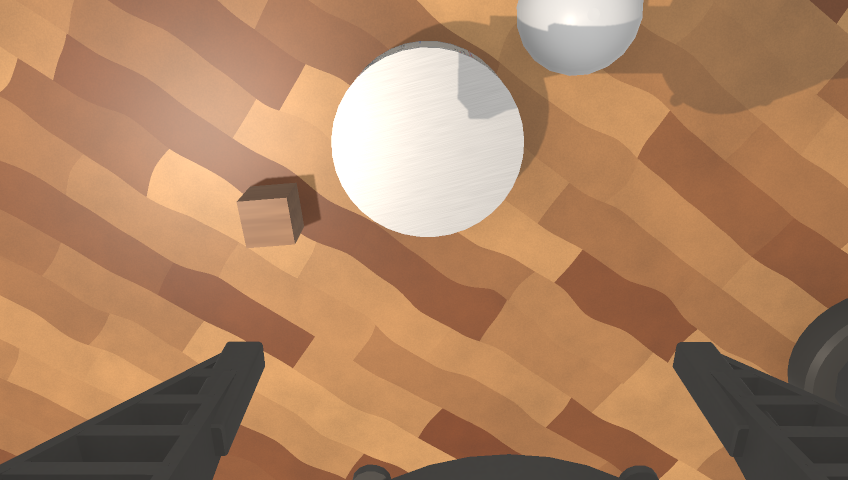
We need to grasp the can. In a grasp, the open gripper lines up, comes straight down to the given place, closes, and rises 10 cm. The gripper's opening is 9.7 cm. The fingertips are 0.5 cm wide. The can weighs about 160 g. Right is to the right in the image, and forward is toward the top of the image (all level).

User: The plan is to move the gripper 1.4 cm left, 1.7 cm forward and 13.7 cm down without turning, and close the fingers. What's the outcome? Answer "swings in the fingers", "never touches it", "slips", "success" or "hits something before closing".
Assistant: never touches it

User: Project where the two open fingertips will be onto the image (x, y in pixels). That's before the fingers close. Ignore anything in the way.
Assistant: (304, 145) and (528, 145)
